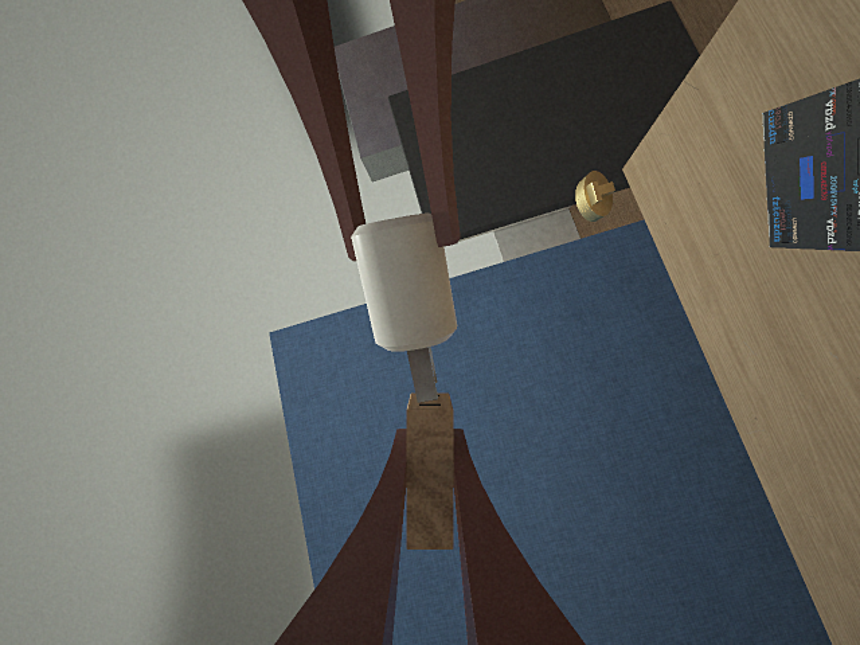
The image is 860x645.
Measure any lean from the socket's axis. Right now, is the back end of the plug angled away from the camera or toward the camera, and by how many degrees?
Toward the camera, 13 degrees

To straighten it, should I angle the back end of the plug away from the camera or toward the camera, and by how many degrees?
Away from the camera, 13 degrees

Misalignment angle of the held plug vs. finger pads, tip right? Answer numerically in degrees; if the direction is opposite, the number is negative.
0

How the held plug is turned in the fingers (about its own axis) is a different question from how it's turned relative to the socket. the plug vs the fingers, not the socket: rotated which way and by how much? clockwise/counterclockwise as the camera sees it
counterclockwise, 25°

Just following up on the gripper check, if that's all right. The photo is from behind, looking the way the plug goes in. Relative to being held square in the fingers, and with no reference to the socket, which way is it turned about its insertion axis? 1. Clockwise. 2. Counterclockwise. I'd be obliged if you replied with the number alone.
2

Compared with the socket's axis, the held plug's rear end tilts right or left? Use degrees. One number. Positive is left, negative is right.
+10

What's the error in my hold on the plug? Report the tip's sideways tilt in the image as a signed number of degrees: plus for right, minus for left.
10°

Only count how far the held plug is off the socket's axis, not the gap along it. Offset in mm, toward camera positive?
3.1 mm

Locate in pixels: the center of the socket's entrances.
(429, 399)

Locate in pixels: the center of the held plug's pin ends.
(428, 391)

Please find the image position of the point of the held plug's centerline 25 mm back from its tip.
(413, 317)

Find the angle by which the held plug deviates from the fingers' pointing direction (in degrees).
0°

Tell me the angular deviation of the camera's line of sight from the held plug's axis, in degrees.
65°

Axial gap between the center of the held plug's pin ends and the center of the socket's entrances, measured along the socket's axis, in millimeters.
3.4 mm

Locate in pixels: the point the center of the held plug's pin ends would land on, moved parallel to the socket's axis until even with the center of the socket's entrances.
(428, 402)

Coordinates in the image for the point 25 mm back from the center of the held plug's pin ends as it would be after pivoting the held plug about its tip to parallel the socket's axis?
(428, 313)
